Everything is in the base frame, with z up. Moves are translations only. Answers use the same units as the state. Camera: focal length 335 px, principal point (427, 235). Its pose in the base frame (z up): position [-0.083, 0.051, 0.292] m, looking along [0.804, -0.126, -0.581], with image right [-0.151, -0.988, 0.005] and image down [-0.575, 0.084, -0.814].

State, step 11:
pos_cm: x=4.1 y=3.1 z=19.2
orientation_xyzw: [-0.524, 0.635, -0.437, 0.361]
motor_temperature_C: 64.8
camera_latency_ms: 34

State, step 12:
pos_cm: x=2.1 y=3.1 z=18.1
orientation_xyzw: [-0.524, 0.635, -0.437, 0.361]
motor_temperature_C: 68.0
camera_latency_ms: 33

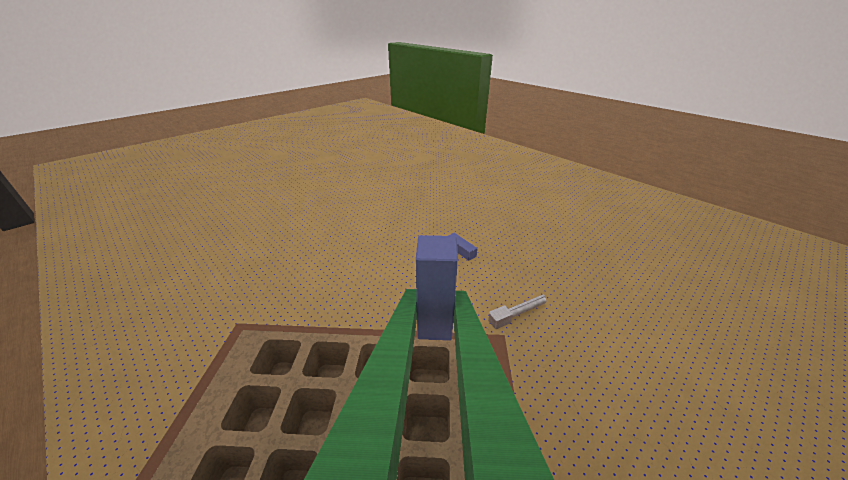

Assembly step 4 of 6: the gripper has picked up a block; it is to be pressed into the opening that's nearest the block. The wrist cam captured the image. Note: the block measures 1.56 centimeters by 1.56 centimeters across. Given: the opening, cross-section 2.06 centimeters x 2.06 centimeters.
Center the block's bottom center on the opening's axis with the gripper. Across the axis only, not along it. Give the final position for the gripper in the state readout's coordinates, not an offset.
x=2.0 y=3.3 z=18.1

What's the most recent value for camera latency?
33 ms

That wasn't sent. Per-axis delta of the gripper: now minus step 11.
x=-2.0 y=0.0 z=-1.1

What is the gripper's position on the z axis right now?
18.1 cm
